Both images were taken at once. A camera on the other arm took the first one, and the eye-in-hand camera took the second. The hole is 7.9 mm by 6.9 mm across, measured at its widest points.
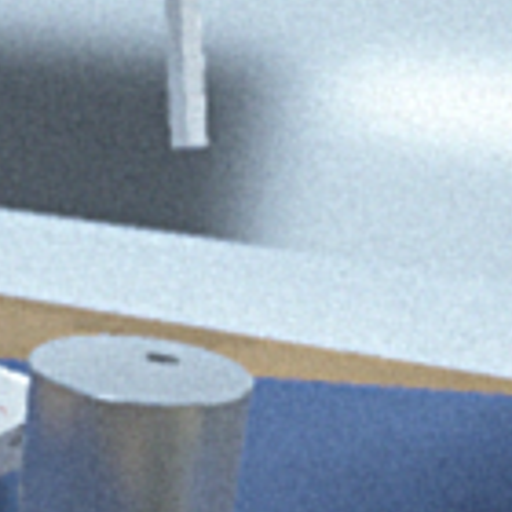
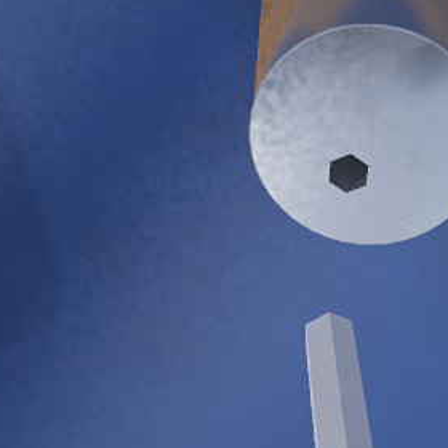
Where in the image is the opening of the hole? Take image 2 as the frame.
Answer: (348, 173)
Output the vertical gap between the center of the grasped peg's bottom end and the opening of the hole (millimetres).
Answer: 41
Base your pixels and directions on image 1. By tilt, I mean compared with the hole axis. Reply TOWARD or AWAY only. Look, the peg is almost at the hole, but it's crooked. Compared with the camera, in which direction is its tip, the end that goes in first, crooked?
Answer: TOWARD
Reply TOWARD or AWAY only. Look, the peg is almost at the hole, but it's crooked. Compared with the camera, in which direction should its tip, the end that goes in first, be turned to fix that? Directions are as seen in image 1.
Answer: AWAY
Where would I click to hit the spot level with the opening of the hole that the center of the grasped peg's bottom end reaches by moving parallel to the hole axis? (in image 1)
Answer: (163, 355)
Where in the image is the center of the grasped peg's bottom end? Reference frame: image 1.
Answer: (189, 147)
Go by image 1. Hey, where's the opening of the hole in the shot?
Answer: (162, 358)
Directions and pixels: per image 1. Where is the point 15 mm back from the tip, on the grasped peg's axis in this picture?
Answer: (185, 62)
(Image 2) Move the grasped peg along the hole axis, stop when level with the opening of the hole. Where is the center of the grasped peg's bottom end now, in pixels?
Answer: (347, 185)
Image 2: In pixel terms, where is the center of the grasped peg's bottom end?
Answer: (328, 332)
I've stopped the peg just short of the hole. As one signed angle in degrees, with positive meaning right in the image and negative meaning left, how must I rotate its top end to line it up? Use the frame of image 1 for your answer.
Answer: 10°
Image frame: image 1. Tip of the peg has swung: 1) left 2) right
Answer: 2
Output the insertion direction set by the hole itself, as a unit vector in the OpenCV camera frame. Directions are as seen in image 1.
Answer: [-0.09, 0.94, 0.32]
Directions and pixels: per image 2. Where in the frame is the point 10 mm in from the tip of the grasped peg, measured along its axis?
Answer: (336, 391)
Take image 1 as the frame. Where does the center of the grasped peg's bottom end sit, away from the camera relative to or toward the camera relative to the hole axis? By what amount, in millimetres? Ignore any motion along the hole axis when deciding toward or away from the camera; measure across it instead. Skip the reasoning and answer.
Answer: 2 mm away
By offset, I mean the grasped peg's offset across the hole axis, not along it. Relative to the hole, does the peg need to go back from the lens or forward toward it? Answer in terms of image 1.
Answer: Forward toward the lens, 2 mm.
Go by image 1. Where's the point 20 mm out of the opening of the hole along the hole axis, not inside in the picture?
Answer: (174, 258)
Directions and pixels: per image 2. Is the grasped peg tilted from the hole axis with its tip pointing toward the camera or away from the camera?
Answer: toward
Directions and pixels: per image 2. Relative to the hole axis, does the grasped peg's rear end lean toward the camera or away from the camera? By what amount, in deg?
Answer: 6° away
